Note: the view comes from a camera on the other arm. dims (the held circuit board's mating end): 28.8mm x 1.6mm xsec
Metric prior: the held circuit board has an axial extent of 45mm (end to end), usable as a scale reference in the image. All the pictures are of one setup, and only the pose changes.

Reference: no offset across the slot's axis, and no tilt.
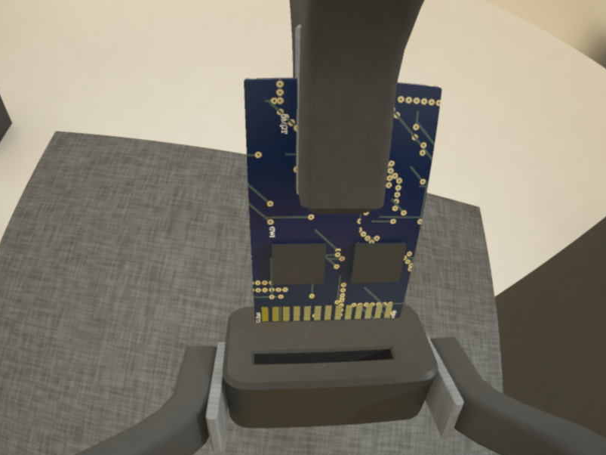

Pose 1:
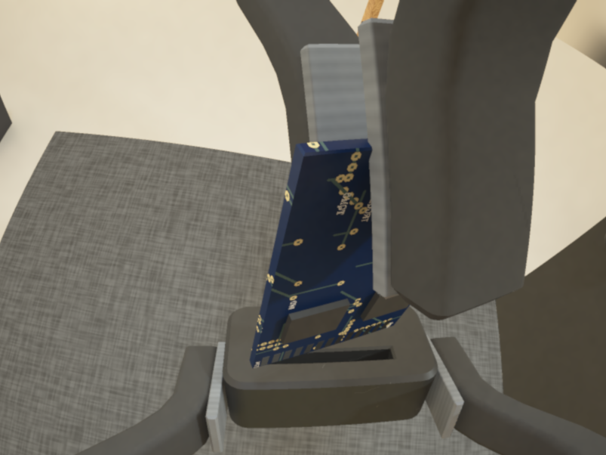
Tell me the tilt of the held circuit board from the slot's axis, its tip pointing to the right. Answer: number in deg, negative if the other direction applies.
-12
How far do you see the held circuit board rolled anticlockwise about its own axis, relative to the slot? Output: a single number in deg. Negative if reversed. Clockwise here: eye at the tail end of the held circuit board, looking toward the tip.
+20
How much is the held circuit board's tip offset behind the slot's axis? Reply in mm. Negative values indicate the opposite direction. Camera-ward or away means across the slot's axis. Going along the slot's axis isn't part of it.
-7
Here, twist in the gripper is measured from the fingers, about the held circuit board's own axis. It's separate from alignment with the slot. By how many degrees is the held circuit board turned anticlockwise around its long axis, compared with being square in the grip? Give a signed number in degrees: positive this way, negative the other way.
+3

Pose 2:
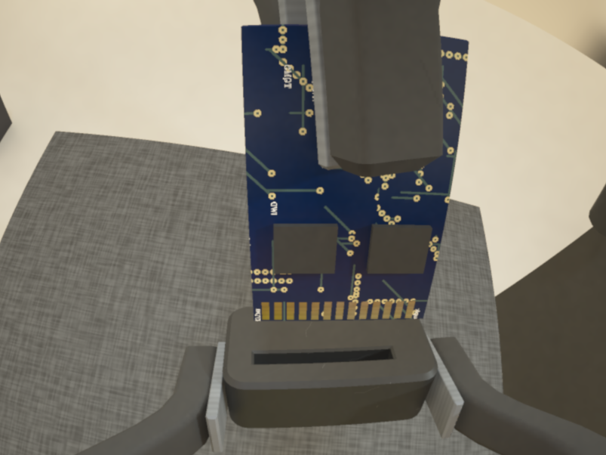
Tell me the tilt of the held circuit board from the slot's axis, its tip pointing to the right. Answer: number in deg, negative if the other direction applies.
+1
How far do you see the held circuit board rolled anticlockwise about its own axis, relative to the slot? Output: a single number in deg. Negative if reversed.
-2
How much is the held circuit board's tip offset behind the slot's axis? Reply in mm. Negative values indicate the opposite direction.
-8
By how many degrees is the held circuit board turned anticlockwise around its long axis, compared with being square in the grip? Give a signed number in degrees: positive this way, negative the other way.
-21
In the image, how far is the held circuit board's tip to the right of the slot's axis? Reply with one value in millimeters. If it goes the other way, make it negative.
+2

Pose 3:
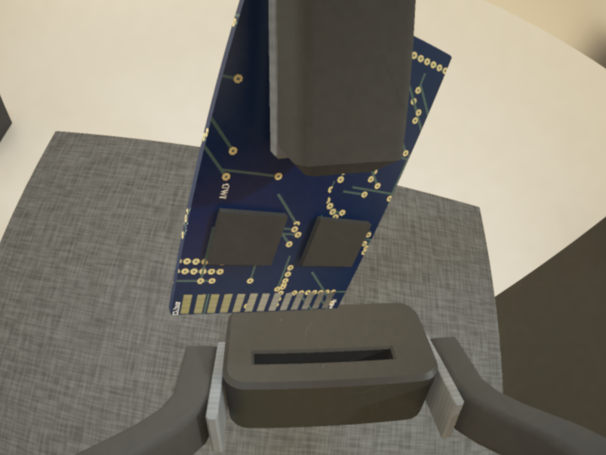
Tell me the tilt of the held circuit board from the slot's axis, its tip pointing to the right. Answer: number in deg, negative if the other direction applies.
-17
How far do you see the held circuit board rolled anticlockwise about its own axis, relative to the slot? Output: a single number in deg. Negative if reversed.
+21
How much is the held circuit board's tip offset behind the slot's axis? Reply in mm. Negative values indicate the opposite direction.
-11
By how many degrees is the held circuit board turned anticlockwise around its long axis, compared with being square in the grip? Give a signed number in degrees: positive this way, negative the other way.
+8
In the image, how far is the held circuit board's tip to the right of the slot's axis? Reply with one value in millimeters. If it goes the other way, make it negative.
-12

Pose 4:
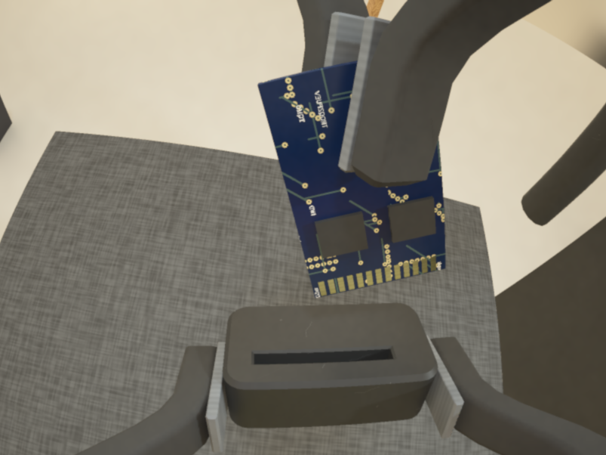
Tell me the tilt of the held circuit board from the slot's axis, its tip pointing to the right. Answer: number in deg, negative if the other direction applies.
+14
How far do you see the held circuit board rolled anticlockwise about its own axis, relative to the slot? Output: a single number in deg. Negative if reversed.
0
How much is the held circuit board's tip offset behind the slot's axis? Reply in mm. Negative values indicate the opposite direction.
+11
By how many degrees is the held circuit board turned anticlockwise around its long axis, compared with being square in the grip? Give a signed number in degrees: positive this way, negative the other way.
-23
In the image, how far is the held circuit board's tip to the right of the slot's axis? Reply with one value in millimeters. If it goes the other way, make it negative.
+9

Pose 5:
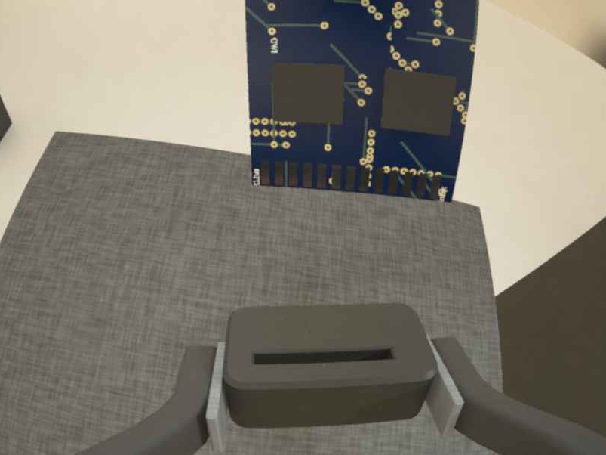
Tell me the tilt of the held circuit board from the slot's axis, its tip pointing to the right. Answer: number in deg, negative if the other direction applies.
0
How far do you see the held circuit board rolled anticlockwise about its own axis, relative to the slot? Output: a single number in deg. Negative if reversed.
-12
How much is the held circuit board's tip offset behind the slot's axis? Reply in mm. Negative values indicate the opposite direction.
-6
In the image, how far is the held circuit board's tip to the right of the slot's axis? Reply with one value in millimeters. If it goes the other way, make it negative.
+2
